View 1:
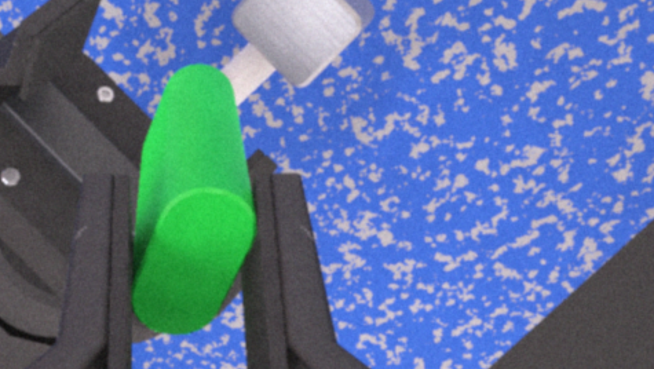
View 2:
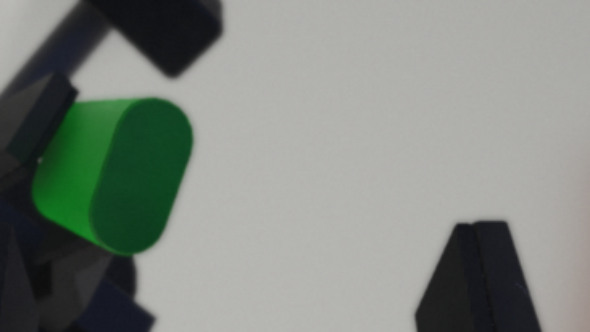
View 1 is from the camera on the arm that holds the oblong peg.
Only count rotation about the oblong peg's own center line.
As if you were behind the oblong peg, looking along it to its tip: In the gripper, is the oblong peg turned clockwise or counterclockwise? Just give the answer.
clockwise
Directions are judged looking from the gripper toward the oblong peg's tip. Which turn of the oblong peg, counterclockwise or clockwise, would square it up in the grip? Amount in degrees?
19 degrees counterclockwise
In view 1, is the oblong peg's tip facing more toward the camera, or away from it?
away
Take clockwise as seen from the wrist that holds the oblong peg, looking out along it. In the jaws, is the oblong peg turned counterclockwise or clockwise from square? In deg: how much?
19 degrees clockwise
